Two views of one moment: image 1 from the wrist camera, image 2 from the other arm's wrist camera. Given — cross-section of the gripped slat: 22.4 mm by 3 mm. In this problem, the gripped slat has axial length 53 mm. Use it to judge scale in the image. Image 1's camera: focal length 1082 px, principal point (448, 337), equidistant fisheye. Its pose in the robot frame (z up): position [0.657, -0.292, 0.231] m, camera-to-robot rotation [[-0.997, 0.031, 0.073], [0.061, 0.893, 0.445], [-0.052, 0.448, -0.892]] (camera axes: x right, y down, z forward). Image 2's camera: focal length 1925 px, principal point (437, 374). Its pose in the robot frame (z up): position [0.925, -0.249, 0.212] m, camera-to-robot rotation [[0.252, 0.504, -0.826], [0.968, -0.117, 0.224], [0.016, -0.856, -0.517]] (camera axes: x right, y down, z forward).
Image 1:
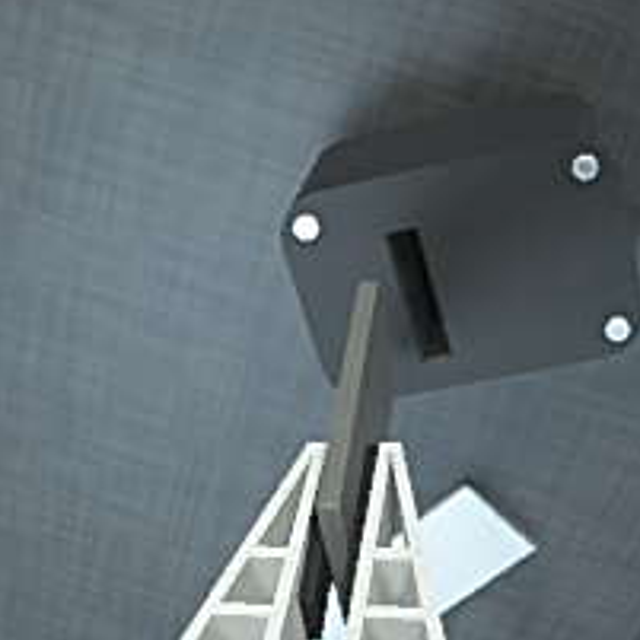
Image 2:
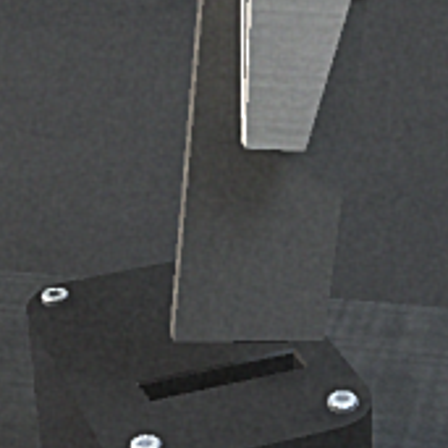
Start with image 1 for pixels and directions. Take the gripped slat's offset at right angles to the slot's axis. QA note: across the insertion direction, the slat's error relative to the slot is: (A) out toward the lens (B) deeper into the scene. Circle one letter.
B

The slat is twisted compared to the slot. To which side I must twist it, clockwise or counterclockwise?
Counterclockwise

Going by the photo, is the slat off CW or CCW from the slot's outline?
It's off 9° CW.

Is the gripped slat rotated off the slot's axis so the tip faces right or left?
left

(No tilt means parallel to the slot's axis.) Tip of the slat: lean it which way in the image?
Right

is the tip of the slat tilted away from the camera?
no

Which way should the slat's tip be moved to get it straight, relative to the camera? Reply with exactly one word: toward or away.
away

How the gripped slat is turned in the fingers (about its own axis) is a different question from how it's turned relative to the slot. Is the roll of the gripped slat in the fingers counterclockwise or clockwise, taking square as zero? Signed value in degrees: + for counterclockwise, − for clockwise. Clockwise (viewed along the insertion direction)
+2
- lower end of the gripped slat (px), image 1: (377, 338)
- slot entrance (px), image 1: (419, 296)
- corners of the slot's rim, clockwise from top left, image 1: (386, 235), (416, 229), (450, 355), (422, 360)
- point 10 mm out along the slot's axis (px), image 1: (414, 321)
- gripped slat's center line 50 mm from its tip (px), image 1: (343, 551)
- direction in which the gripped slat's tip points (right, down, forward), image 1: [0.04, -0.56, 0.83]
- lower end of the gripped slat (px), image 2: (247, 337)
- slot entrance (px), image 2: (223, 374)
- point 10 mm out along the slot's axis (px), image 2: (220, 316)
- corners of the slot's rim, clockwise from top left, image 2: (140, 382), (292, 349), (305, 365), (151, 399)
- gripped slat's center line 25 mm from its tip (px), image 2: (263, 181)
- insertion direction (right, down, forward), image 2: [-0.02, 0.86, 0.52]
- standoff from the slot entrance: 9.8 mm
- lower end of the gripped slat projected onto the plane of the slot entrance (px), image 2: (249, 393)
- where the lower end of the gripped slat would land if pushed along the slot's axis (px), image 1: (383, 313)
